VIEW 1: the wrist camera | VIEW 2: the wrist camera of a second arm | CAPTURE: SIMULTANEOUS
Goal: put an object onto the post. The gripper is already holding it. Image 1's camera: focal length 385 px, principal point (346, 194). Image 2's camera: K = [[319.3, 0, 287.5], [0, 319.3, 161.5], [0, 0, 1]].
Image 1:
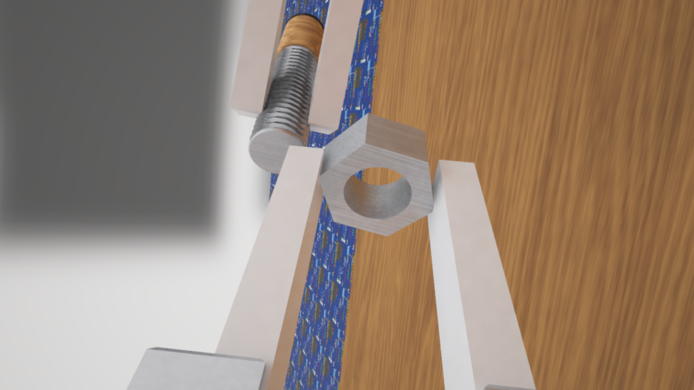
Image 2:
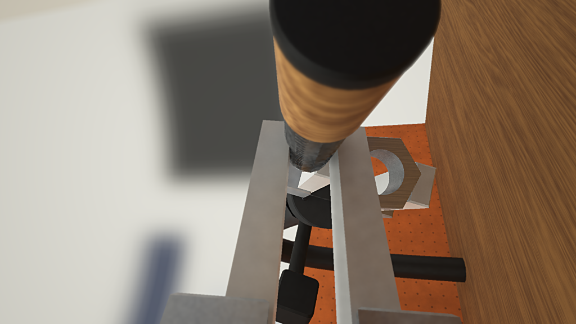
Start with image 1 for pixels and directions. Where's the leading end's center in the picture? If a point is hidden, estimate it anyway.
(378, 161)

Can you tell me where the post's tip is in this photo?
(277, 153)

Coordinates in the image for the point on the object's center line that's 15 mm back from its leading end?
(377, 190)

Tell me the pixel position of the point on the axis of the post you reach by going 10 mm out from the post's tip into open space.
(272, 172)

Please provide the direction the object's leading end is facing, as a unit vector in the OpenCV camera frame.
[0.09, -0.65, 0.75]

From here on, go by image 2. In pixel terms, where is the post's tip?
(308, 150)

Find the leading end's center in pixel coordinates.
(381, 171)

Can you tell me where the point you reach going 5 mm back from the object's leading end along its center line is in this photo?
(377, 173)

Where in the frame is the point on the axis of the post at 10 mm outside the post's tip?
(307, 154)

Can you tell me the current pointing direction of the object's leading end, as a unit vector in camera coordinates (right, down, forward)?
[0.08, -0.17, -0.98]

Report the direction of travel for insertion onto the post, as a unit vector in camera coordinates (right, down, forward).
[-0.01, -0.15, -0.99]

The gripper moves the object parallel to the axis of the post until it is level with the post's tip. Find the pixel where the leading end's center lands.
(382, 171)

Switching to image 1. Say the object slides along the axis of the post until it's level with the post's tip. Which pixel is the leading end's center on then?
(378, 158)

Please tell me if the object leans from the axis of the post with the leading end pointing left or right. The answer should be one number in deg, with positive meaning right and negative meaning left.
+5

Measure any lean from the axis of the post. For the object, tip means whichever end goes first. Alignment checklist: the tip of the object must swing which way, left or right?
left

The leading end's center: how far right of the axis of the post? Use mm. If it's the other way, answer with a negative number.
+34

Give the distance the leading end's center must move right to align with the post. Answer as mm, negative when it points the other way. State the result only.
-34

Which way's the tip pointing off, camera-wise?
Away from the camera.

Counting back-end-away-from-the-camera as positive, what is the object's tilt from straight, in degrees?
-2 degrees

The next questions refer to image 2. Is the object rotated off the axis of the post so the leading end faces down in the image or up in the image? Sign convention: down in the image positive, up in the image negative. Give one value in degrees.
-1
